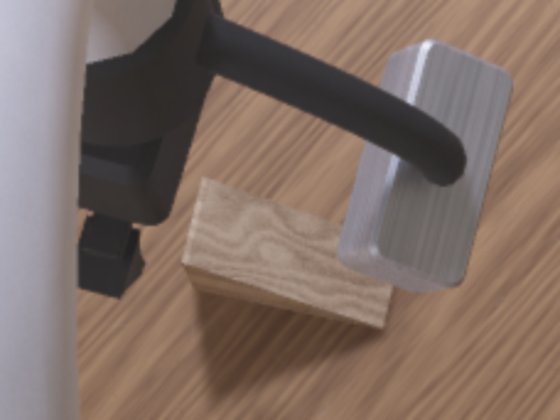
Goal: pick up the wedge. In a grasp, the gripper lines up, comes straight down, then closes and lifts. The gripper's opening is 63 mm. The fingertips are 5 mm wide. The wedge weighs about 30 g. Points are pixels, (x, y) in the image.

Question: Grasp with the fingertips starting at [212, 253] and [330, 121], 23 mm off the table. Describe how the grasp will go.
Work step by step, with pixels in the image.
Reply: Way in: a finger hits the wedge at [198, 245].
Answer: A finger hits the wedge on the way in.
